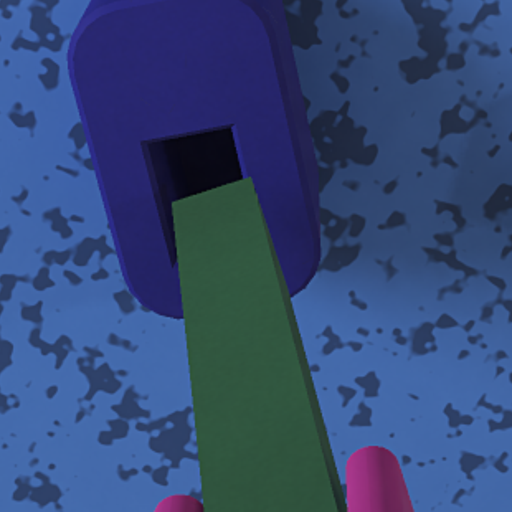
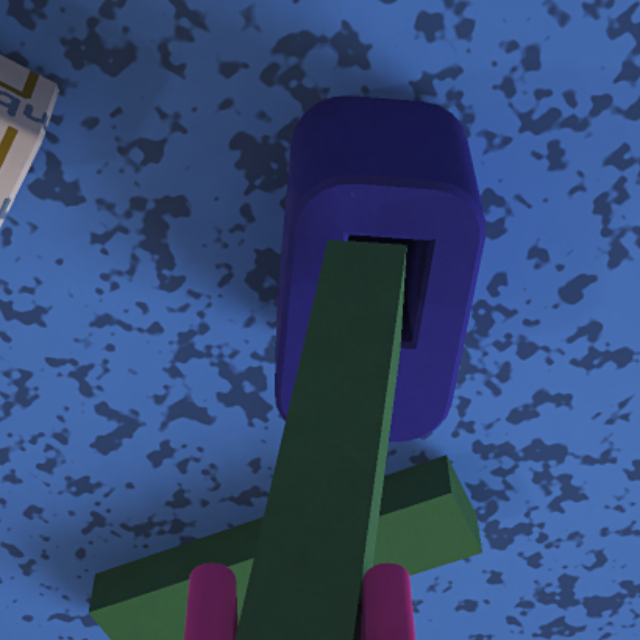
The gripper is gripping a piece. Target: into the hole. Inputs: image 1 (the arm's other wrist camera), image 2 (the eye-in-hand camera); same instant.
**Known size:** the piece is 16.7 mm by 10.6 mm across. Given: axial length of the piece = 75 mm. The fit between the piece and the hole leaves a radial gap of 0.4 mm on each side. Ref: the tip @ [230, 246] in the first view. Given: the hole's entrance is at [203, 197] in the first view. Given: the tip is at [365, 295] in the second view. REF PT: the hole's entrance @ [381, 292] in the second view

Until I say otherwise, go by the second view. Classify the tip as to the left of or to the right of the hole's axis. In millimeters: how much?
2.4 mm left

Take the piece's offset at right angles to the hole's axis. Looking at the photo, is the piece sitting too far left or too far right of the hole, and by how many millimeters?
Too far left, 2.4 mm

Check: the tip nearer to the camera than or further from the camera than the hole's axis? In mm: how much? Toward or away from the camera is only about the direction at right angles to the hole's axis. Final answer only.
4.7 mm nearer

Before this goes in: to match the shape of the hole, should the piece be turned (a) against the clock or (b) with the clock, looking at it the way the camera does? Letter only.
b

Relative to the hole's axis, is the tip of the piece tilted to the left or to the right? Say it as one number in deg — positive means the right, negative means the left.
7

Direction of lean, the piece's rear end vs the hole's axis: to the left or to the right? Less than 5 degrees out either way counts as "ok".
Left

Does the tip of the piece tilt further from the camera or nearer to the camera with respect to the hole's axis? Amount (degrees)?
2 degrees further
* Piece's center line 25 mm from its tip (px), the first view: [249, 340]
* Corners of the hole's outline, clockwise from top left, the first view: [146, 145], [231, 129], [258, 247], [176, 263]
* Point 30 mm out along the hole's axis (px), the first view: [185, 306]
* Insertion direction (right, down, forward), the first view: [0.00, -0.30, 0.95]
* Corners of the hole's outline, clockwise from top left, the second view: [348, 237], [429, 243], [412, 344], [336, 339]
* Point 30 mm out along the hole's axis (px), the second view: [393, 422]
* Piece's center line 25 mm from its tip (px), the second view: [346, 403]
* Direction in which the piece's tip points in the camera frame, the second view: [0.13, -0.62, 0.77]
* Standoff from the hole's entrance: 7.6 mm
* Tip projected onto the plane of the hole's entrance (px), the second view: [362, 266]
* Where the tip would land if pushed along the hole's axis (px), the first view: [233, 221]
